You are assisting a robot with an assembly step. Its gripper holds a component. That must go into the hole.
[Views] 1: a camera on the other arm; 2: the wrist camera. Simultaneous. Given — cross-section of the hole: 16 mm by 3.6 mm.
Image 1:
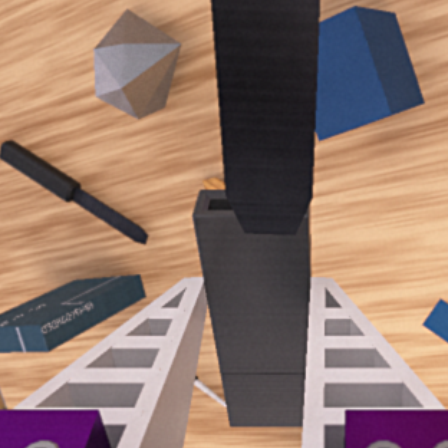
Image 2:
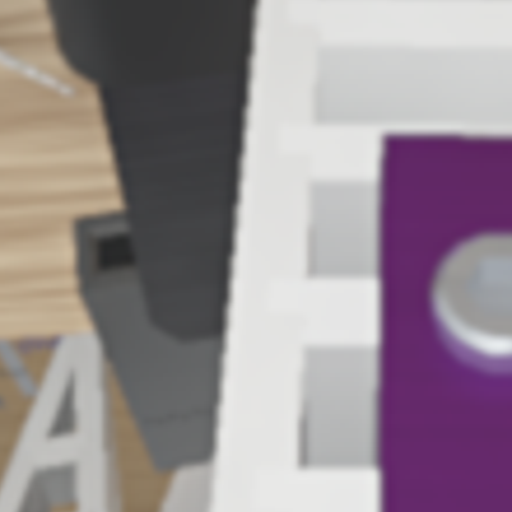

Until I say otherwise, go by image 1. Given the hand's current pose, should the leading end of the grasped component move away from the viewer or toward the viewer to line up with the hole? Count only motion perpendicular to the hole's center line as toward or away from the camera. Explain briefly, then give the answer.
Image 1: tip at [270, 233], hole at [252, 201]
Image 2: tip at [223, 333], hole at [172, 237]
Let g be the gap along the axis, d the offset away from image 1's camera, and s the offset to the right in image 1
s ≈ 2.6 mm
In image 1 it looks -5.4 mm out along the axis: 0.81 g + 0.59 d - 0.01 s = -5.4
In image 2 it looks -10.3 mm out along the axis: 0.37 g + 0.93 d - 0.05 s = -10.3
Solving: g = 1.9 mm, d = -11.7 mm
=> away
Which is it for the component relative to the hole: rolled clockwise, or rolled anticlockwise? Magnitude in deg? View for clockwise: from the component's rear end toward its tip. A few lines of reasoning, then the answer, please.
Across its tip, its midline runs from [244, 232] to [295, 233]
Matched to the hole, that would run from [244, 232] to [295, 233]
So it's rolled about 0°
=> 0°
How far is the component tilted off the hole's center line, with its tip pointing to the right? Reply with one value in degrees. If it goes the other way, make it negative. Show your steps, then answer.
Tip at [270, 233]
30 mm back along its center line: [267, 62]
If it were straight, that would be at [256, 60]
The difference has a component of 10.2 px to the right
At about 7.49 px/mm, that's 10.2 / 7.49 = 1.4 mm
Its rear end leans asin(1.4 / 30) = 3° that way, so its tip points to the left
=> -3
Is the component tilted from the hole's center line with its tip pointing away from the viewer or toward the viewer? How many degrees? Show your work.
If it were straight, the component would be seen about 51° from end-on
It's seen about 50° from end-on
Its rear end leans 51 - 50 = 1° toward the viewer, so its tip points away from the viewer
=> 1° away
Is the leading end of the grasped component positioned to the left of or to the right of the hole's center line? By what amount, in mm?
2.6 mm right
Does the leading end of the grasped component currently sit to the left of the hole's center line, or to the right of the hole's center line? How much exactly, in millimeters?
2.6 mm right
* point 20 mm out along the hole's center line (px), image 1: [242, 101]
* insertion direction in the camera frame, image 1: [0.00, 0.78, 0.63]
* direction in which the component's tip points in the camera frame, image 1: [-0.05, 0.77, 0.64]
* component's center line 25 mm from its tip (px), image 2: [209, 241]
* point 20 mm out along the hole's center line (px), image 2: [148, 160]
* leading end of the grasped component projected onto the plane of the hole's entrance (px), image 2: [225, 339]
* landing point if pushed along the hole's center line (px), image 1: [270, 242]
